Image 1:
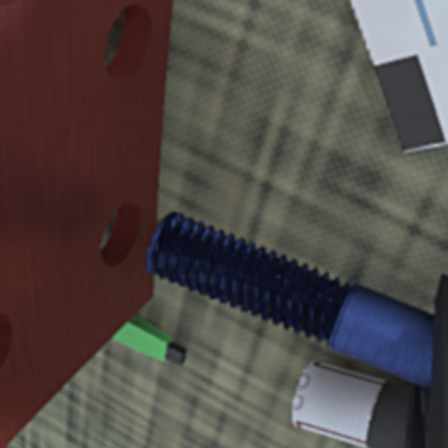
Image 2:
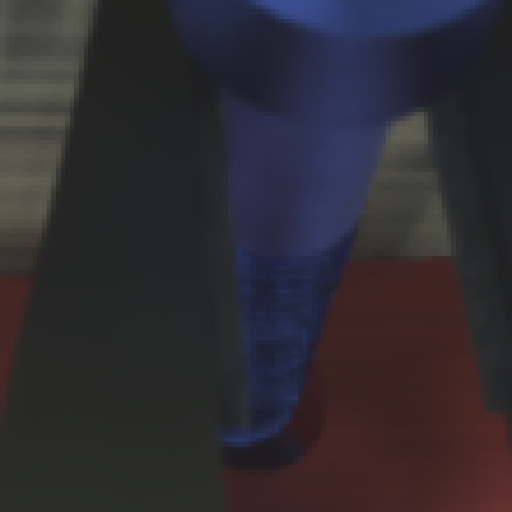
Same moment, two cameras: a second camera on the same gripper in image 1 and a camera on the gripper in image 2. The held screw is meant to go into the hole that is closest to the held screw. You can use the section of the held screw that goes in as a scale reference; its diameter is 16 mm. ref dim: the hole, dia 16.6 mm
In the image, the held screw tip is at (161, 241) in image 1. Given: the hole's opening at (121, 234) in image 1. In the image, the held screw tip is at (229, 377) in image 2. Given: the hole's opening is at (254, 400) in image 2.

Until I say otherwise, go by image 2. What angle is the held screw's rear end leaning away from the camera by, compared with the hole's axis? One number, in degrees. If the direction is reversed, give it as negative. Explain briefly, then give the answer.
If it were straight, the held screw would be seen about 19° from end-on
It's seen about 24° from end-on
Its rear end leans 24 - 19 = 5° away from the camera, so its tip points towards the camera
Final answer: 5

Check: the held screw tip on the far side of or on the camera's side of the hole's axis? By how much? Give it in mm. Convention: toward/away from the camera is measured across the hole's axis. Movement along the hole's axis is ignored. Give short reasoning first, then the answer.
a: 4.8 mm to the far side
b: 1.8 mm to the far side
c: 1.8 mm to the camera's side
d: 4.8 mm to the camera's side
Image 2: tip at (229, 377), hole at (254, 400)
Image 1: tip at (161, 241), hole at (121, 234)
Let g be the gap along the axis, d the offset away from image 2's camera, and s the offset to the right in image 2
s ≈ -3.1 mm
In image 2 it looks 1.9 mm out along the axis: 0.31 g + 0.95 d + 0.02 s = 1.9
In image 1 it looks 9.1 mm out along the axis: 0.88 g + 0.42 d + 0.21 s = 9.1
Solving: g = 12.0 mm, d = -1.8 mm
Final answer: c

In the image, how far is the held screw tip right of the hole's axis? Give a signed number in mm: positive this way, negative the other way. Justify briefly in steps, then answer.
Tip at (229, 377), hole at (254, 400)
Gap along the axis ≈ 12.0 mm
Pushed straight in, it lands at (225, 411)
Its miss has a component of 27.2 px left
Scale that way ≈ 8.9 px/mm
Offset = 27.2 / 8.9 = 3.1 mm
Final answer: -3.1
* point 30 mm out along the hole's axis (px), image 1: (231, 278)
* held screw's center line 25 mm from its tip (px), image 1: (260, 282)
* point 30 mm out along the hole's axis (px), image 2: (270, 306)
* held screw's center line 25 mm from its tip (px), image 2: (255, 276)
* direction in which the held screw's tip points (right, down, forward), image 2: [-0.02, 0.57, 0.82]
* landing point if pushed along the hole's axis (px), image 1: (118, 225)

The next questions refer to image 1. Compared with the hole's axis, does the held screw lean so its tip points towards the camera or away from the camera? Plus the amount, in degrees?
5° towards
